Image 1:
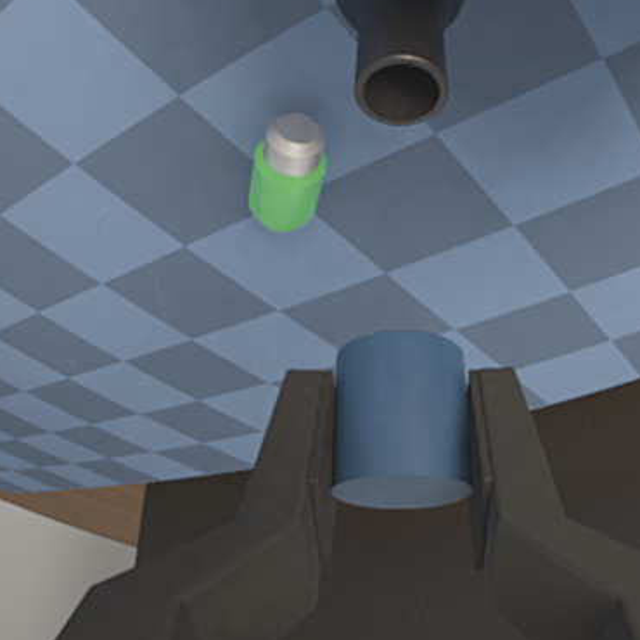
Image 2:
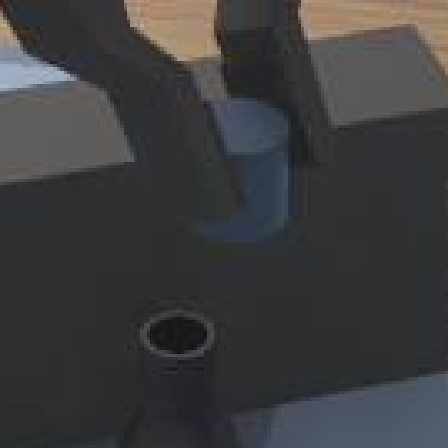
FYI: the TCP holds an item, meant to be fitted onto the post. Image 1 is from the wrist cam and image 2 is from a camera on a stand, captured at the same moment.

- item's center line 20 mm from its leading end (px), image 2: [238, 134]
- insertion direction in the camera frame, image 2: [-0.02, 0.78, 0.63]
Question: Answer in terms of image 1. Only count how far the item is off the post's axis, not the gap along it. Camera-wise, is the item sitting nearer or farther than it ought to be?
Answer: farther
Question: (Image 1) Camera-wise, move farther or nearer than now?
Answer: Nearer
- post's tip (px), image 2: [178, 334]
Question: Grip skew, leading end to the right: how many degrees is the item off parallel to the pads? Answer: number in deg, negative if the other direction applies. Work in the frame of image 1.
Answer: 0
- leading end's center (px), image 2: [236, 215]
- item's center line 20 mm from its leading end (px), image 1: [401, 479]
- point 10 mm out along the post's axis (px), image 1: [401, 134]
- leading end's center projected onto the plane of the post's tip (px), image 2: [236, 372]
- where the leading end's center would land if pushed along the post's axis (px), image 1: [399, 164]
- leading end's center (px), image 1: [400, 358]
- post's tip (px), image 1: [401, 93]
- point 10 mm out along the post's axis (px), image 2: [177, 298]
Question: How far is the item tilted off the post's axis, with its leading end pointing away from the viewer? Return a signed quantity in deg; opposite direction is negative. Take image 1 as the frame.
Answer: -1
